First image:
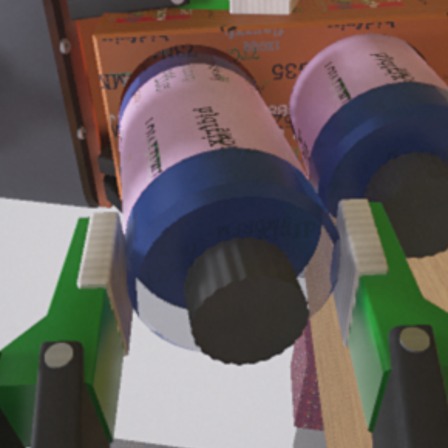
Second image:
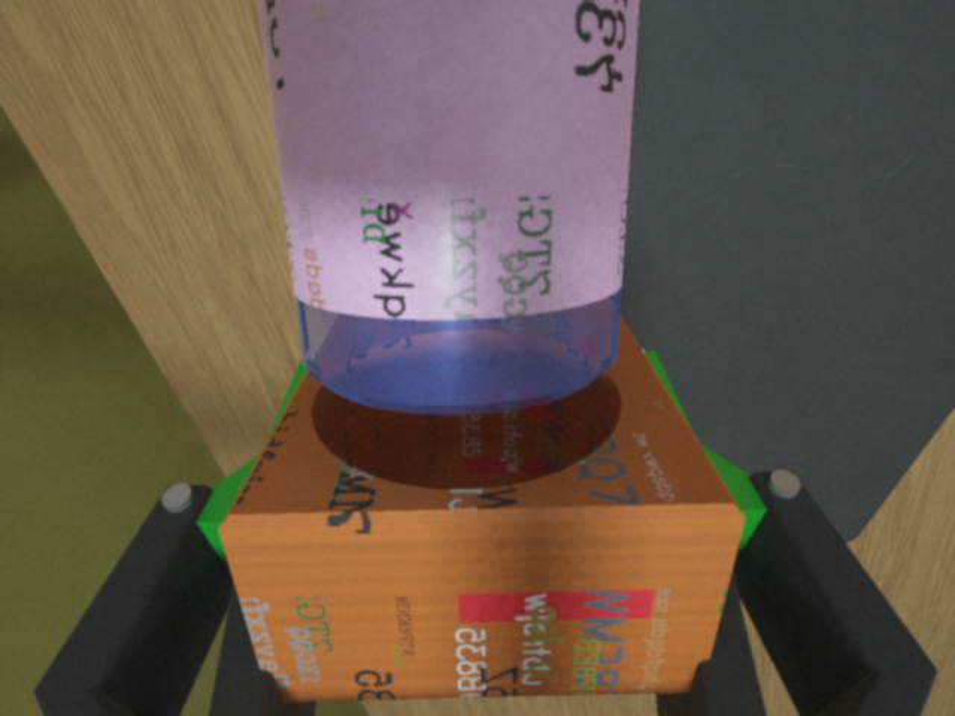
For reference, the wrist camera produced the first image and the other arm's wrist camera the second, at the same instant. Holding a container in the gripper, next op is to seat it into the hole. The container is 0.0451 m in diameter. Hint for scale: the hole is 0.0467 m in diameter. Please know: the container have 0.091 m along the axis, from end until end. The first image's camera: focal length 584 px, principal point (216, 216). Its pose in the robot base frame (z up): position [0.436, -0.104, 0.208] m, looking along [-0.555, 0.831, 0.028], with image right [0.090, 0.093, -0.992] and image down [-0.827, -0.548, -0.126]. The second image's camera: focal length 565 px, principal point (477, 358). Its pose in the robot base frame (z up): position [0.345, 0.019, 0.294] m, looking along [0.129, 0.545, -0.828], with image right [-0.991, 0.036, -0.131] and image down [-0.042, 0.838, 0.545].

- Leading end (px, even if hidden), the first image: (191, 121)
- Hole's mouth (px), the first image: (191, 115)
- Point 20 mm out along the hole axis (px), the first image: (190, 144)
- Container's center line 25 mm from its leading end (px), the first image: (202, 158)
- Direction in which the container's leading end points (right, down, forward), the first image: [-0.16, -0.55, 0.82]
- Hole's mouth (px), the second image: (466, 390)
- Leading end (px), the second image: (461, 357)
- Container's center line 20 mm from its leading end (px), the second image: (457, 220)
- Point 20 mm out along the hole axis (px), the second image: (462, 265)
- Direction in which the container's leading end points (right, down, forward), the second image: [0.02, 0.95, 0.32]
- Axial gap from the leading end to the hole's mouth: 5.8 mm
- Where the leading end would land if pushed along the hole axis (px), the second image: (462, 390)
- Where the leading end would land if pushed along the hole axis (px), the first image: (191, 114)
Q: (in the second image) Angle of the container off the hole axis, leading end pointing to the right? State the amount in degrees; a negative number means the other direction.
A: 0
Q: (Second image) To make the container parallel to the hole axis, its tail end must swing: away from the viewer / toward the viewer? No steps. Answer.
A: Toward
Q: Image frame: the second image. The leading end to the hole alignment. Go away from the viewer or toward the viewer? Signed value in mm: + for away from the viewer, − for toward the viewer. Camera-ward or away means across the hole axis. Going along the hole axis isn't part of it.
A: 0.1
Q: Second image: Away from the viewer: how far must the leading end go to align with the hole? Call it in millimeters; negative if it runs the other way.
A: 0.1
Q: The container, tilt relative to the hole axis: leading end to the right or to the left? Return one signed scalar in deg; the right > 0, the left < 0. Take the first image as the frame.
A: -8
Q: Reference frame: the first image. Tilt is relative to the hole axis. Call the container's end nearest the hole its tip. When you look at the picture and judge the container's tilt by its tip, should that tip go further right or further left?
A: The tip should go further right.
